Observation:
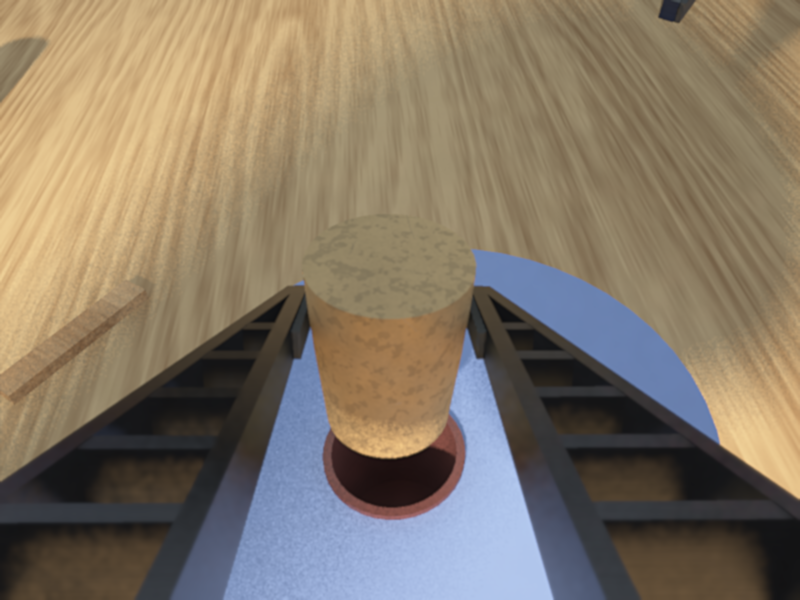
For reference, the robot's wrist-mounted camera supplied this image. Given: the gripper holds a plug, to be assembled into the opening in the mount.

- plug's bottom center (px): (387,407)
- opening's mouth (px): (393,450)
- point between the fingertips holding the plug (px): (388,297)
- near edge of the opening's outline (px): (398,507)
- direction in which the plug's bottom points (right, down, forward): [-0.02, 0.77, 0.64]
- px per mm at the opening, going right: 4.2
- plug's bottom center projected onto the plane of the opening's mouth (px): (392,458)
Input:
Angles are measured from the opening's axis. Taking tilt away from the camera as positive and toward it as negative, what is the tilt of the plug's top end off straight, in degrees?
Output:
+4°
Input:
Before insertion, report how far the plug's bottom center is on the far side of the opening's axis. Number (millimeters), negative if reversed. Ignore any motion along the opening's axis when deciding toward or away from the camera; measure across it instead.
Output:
-2.2
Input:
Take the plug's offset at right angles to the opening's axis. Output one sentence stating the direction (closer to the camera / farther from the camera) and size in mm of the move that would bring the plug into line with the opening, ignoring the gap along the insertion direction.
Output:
Move it 2.2 mm farther from the camera.
